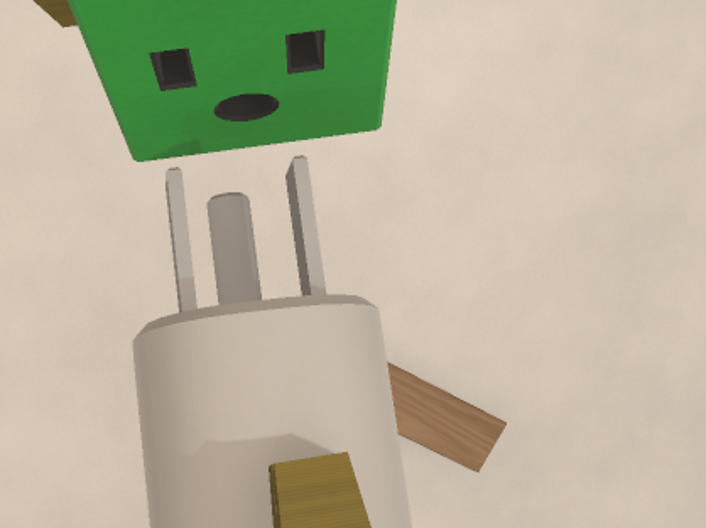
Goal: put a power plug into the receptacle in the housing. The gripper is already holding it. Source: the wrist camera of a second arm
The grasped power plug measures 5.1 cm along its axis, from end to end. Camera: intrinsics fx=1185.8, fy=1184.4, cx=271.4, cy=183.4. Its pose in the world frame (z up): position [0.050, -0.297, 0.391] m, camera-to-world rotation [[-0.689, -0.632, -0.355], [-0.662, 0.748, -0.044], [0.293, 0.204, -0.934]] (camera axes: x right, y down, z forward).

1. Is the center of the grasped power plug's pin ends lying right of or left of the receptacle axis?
Left

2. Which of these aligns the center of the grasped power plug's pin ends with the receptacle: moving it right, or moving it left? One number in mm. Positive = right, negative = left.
+3

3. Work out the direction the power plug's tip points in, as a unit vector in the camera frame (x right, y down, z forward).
[-0.13, -0.96, 0.25]

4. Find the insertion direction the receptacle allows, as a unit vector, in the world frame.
[0.55, -0.63, -0.55]

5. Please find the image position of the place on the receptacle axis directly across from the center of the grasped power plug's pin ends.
[250, 139]

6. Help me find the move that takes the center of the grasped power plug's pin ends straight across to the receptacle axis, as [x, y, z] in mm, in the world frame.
[4.8, -4.2, 9.6]

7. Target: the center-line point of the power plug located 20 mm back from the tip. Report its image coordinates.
[254, 369]

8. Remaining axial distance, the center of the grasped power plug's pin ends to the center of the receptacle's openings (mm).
6 mm

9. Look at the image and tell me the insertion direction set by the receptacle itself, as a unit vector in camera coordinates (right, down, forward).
[-0.13, -0.93, 0.34]

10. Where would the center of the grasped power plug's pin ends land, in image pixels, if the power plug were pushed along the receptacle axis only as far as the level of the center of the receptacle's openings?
[224, 131]

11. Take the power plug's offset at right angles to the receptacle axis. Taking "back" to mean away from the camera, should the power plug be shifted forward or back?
forward

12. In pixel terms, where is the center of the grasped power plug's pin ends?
[231, 182]

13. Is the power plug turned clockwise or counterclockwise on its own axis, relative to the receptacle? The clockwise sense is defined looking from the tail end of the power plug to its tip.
Clockwise

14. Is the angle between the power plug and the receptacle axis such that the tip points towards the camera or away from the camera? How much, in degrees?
5 deg towards

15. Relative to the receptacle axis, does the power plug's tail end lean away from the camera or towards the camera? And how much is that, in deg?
5 deg away
